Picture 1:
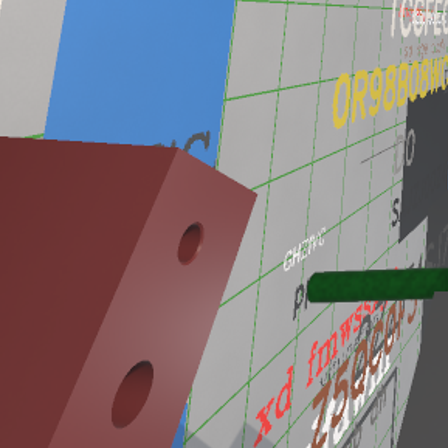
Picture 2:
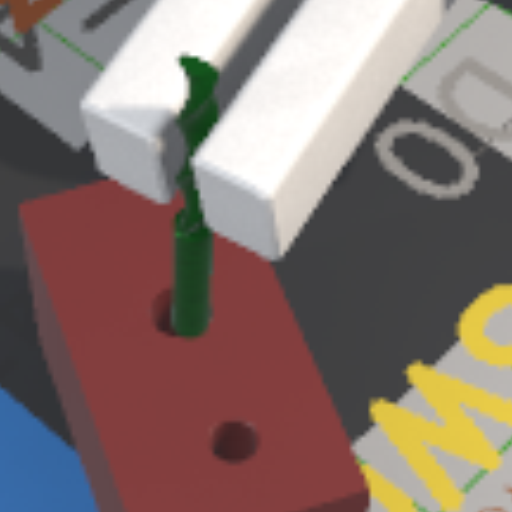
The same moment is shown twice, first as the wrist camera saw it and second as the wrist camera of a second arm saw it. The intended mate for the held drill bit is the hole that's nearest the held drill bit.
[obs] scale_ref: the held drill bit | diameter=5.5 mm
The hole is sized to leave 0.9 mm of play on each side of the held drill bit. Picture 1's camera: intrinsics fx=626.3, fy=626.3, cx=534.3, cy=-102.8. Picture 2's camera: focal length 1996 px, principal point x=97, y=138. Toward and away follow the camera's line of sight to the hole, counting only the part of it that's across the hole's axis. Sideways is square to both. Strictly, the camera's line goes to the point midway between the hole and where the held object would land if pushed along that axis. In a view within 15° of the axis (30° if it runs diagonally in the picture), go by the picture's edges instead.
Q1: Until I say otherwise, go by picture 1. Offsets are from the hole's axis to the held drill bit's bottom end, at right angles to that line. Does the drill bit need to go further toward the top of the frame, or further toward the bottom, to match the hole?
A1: Further toward the top
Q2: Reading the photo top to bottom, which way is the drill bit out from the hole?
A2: Toward the bottom
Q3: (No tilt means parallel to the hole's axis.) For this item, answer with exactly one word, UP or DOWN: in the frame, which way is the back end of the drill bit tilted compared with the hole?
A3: UP
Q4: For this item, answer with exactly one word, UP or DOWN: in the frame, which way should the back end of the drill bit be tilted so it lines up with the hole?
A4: DOWN
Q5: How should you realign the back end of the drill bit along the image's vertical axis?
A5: Tilt it down
